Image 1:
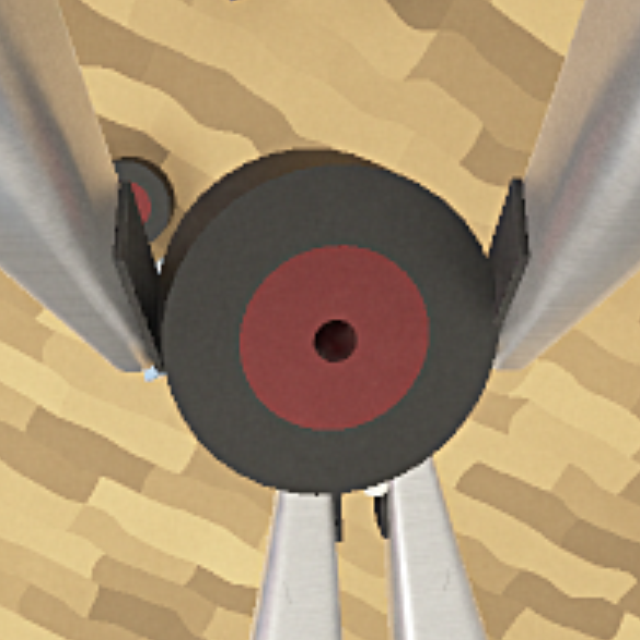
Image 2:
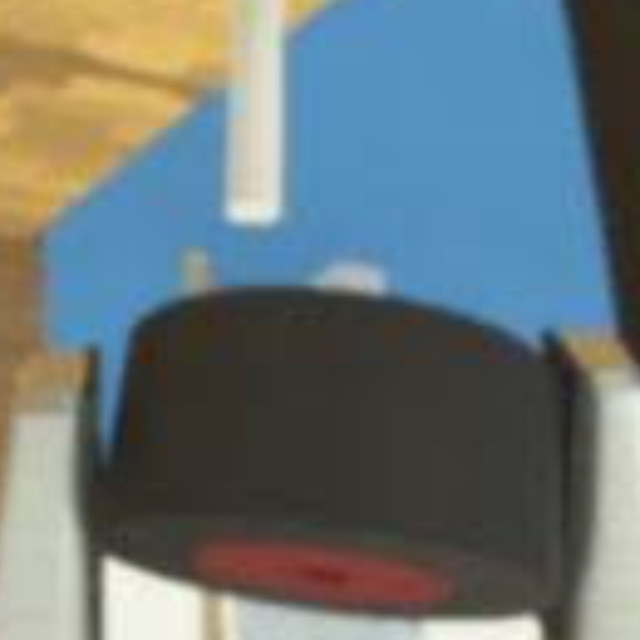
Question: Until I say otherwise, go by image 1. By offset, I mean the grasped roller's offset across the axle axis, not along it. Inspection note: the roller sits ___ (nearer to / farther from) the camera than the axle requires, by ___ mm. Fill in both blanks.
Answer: Nearer to, 28 mm
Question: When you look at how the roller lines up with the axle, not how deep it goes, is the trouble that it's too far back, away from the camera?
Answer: No
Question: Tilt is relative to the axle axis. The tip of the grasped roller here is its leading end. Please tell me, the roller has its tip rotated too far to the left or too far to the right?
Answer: Too far to the left.
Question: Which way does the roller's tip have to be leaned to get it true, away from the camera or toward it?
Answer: Away
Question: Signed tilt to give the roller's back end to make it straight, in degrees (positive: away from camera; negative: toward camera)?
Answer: -2°
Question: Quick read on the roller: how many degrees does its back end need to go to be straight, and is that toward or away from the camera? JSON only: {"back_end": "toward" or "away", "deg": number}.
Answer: {"back_end": "toward", "deg": 2}
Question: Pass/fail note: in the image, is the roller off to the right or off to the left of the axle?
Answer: Off to the left
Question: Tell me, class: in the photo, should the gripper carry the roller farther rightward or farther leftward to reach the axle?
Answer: It should carry it farther rightward.
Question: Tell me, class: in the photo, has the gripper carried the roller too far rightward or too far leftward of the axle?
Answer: It has carried it too far leftward.
